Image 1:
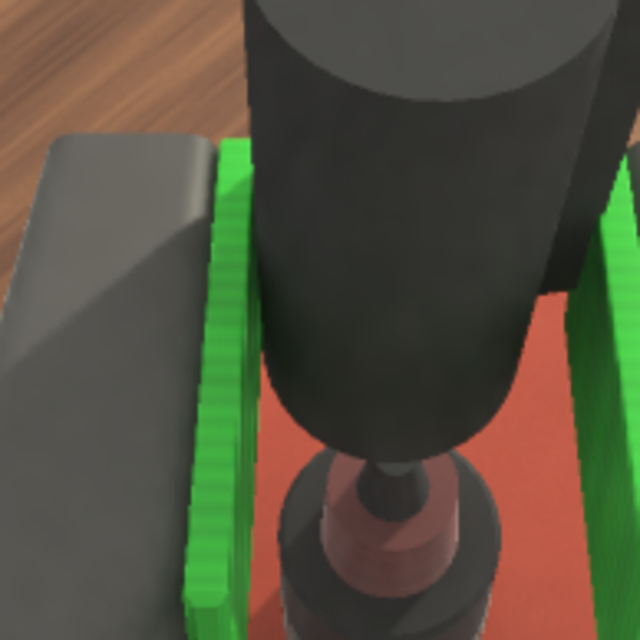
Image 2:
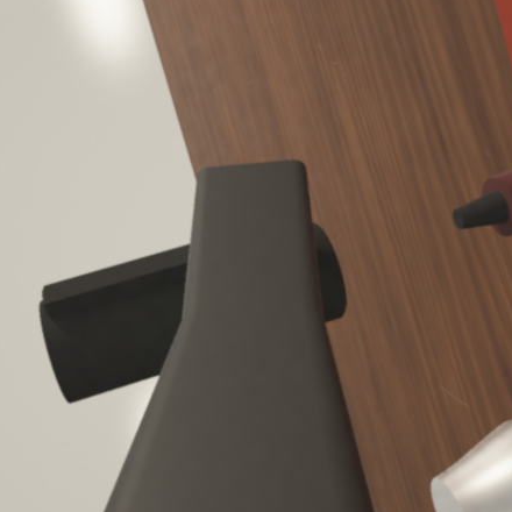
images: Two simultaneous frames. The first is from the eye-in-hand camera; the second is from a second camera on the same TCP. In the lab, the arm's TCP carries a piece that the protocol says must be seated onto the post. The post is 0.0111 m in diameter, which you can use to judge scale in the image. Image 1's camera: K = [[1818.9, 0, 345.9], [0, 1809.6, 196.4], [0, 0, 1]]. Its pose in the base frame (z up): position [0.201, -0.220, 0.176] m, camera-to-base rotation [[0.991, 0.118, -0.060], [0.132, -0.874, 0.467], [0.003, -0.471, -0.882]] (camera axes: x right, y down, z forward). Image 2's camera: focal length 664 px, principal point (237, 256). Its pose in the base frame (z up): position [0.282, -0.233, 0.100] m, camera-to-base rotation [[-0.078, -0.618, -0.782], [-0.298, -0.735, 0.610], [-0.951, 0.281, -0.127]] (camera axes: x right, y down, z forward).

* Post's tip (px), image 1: (395, 453)
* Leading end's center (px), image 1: (390, 342)
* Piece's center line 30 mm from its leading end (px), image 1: (417, 92)
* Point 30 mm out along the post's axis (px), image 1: (409, 274)
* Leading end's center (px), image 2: (326, 269)
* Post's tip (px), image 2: (458, 219)
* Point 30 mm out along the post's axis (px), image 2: (282, 272)
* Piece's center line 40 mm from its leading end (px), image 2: (73, 346)
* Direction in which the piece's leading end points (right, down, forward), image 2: [0.95, -0.28, 0.15]
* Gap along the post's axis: 23.2 mm
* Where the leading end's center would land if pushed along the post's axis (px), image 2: (461, 228)
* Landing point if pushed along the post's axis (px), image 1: (383, 470)
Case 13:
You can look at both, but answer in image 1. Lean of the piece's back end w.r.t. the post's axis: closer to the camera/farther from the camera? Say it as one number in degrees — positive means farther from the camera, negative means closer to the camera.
-1
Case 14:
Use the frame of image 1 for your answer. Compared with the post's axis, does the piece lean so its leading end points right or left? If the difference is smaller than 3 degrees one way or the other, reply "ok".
ok
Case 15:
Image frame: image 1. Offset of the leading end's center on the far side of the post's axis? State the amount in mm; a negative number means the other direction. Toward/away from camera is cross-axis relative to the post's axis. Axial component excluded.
-1.4
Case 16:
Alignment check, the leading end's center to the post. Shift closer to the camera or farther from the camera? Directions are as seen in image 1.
Farther
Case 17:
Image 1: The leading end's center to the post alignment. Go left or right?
Right
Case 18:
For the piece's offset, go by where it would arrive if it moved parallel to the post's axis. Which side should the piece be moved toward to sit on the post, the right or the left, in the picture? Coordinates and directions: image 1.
right
